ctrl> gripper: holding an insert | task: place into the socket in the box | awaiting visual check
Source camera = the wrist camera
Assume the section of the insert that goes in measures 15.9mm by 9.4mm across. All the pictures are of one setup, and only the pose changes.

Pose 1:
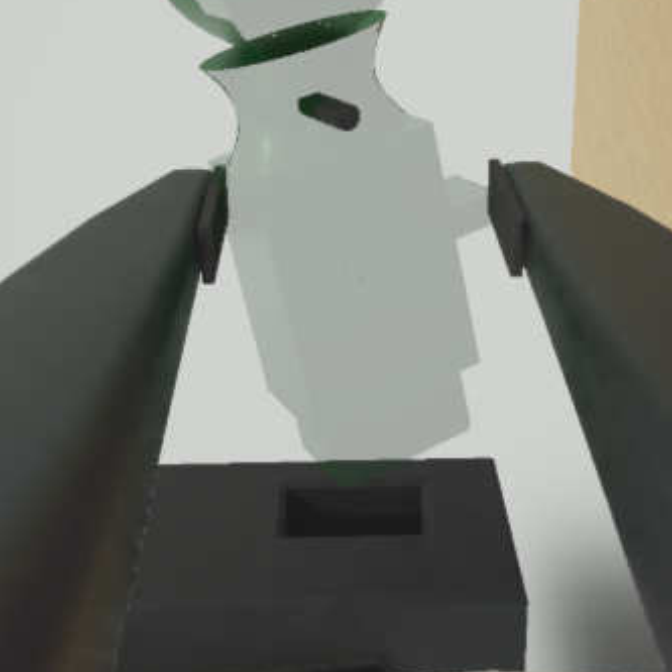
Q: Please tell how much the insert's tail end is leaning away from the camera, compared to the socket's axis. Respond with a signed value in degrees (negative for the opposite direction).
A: -1

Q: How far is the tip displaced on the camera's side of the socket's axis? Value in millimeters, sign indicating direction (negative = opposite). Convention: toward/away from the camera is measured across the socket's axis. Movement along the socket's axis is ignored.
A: +5.3

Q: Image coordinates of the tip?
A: (387, 442)

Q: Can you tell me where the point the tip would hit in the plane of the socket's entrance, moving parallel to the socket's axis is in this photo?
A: (388, 534)

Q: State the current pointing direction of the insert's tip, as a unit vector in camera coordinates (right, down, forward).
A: [0.21, 0.91, 0.35]

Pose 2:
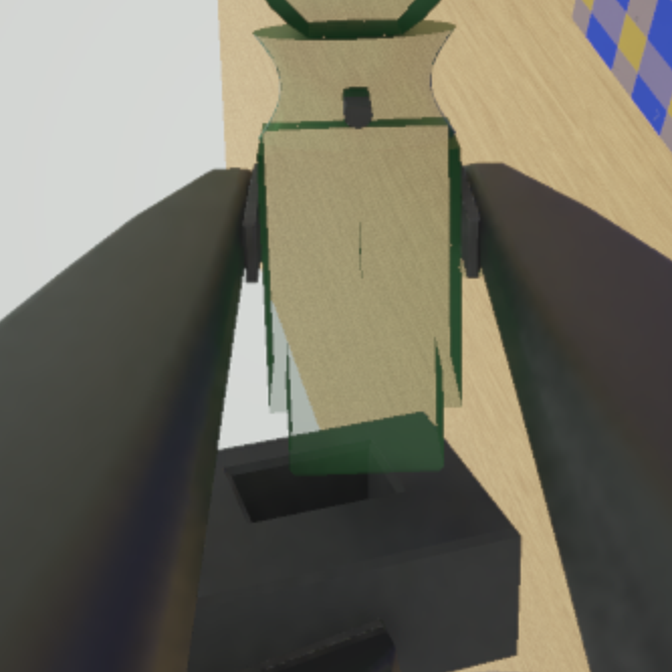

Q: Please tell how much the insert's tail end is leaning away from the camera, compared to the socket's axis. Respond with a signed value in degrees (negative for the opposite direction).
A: +2

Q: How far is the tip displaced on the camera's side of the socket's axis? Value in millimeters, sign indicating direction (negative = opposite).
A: +3.3

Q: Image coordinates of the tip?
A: (365, 451)

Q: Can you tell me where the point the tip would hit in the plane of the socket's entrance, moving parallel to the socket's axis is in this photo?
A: (366, 494)

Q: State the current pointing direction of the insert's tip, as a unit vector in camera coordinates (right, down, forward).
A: [0.03, 0.95, 0.31]

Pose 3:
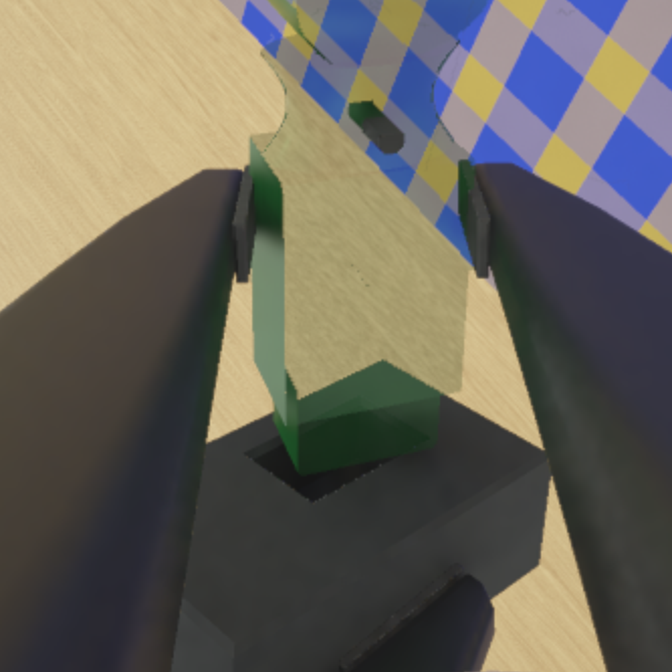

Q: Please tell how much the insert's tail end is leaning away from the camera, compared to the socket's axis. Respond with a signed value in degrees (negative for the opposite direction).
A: -3

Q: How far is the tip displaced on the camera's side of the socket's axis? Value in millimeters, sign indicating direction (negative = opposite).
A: -0.4

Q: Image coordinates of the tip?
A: (354, 437)

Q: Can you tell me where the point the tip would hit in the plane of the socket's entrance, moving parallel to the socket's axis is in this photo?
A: (353, 444)

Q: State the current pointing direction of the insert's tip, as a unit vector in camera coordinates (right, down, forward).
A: [-0.01, 0.89, 0.45]

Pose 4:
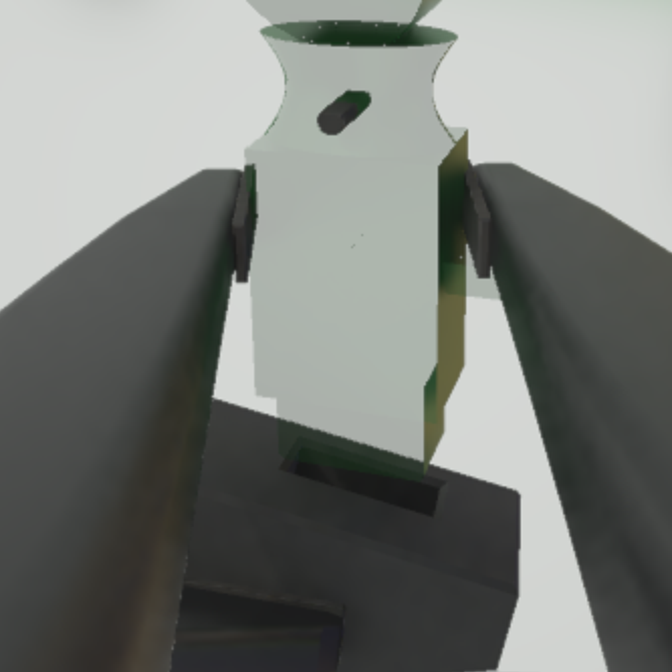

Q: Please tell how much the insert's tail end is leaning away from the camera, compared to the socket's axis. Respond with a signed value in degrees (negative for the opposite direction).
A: -13

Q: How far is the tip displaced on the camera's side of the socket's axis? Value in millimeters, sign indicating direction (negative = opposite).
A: +1.6

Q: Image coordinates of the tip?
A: (363, 448)

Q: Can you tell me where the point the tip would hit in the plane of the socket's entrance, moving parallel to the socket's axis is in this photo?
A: (354, 478)

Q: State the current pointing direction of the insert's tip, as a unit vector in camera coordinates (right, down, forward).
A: [0.02, 0.94, 0.35]

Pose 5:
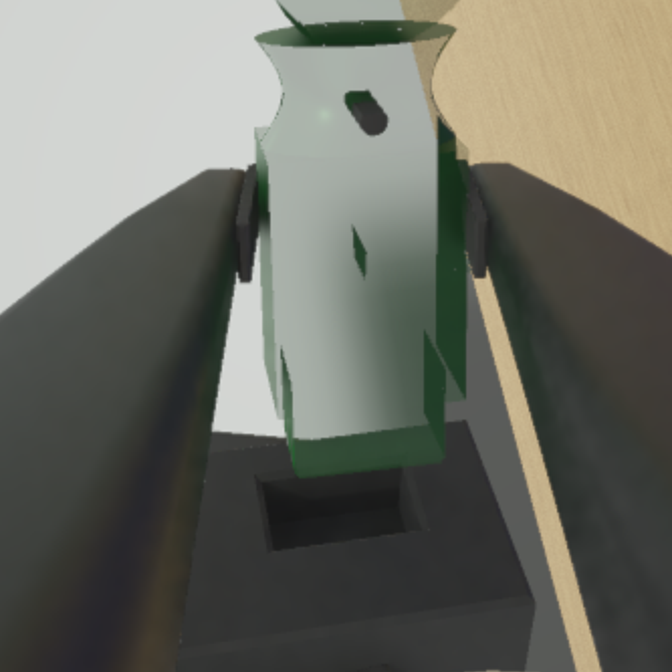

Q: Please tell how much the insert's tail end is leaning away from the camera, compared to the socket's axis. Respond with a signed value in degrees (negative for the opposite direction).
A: +15

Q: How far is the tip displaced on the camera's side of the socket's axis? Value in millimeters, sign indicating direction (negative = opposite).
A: -0.4

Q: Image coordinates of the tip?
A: (362, 448)

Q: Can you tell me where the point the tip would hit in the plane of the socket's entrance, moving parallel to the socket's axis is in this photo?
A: (360, 498)

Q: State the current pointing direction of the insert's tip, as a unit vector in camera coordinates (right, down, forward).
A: [0.02, 0.94, 0.35]

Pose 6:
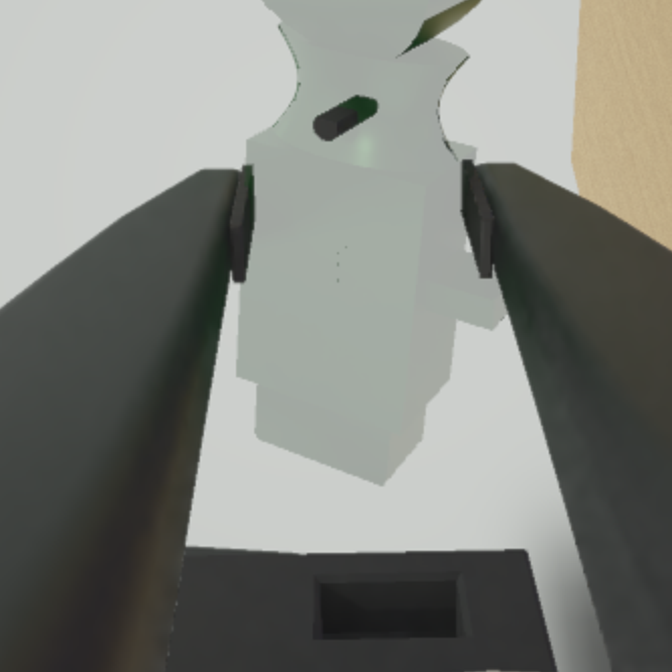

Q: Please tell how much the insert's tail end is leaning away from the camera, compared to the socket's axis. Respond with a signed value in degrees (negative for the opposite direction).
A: -3

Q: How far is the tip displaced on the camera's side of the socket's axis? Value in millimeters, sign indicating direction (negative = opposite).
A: +0.4

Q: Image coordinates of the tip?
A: (338, 442)

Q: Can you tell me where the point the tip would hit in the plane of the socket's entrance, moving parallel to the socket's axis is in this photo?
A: (342, 606)

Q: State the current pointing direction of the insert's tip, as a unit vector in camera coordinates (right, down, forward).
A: [-0.07, 0.91, 0.40]

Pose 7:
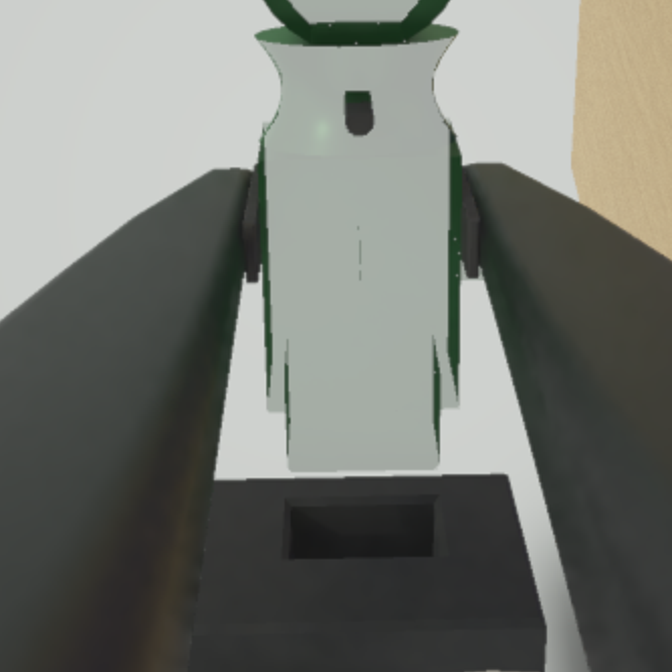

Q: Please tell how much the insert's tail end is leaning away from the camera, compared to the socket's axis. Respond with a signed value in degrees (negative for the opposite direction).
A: 0

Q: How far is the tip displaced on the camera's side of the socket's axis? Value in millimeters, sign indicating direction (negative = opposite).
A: 0.0

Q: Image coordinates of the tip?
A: (362, 448)

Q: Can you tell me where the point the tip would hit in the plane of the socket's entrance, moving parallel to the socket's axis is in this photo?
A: (363, 525)

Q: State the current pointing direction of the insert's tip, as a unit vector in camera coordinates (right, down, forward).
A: [0.02, 0.94, 0.35]

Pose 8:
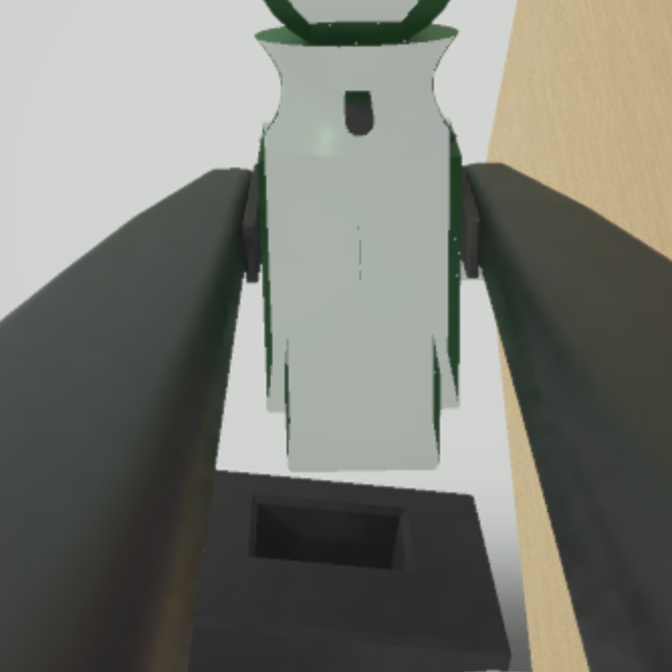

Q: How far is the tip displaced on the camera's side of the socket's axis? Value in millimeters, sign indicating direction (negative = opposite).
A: -1.5

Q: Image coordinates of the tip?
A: (362, 448)

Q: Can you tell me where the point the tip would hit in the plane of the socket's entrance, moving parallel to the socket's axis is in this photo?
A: (349, 526)

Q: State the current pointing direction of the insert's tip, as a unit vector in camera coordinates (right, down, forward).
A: [0.02, 0.94, 0.35]
